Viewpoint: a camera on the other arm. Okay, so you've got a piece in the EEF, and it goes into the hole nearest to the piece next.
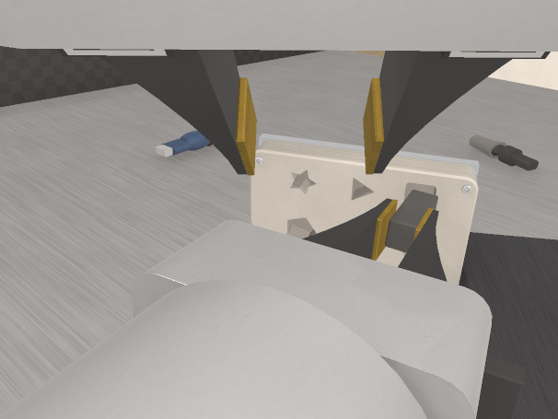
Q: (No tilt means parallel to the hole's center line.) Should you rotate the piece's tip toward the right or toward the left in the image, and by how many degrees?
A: Toward the left, 11°
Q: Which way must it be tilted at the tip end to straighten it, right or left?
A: left
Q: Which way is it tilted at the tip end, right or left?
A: right
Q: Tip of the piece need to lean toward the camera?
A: Yes
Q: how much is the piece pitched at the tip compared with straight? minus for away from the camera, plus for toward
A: -5°
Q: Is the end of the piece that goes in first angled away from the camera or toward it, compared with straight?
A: away
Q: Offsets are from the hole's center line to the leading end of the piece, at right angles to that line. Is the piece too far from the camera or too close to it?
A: Too close to the camera, by 0.9 mm.
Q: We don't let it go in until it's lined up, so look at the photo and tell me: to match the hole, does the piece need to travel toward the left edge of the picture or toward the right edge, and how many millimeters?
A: Toward the left edge, 1.9 mm
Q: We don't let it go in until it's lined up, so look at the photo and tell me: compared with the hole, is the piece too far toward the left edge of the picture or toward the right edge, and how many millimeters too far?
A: Toward the right edge, 1.9 mm
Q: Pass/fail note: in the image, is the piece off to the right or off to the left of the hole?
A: Off to the right
